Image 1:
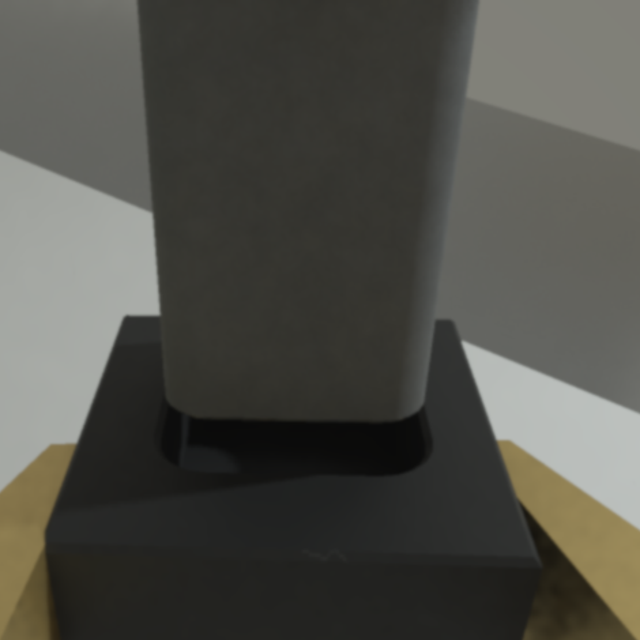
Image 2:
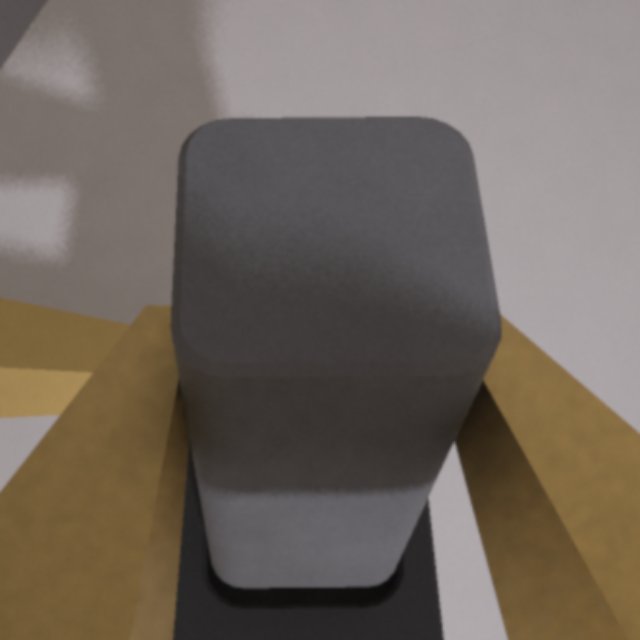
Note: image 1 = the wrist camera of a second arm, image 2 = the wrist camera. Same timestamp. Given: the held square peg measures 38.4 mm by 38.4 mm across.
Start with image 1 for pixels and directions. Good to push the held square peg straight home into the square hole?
Yes. It's lined up and straight, so guide it straight in.
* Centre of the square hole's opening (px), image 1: x=292, y=393
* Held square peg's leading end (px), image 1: x=293, y=357
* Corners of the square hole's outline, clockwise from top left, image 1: x=183, y=332, x=401, y=336, x=434, y=473, x=152, y=466
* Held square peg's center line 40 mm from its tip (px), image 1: x=300, y=101
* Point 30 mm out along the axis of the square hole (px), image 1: x=297, y=222
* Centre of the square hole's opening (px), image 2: x=301, y=506
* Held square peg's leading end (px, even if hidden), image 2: x=302, y=496
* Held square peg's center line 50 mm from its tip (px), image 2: x=313, y=397
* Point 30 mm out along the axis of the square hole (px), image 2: x=306, y=456
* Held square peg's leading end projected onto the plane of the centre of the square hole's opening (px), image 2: x=301, y=506
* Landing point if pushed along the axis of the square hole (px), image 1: x=292, y=393
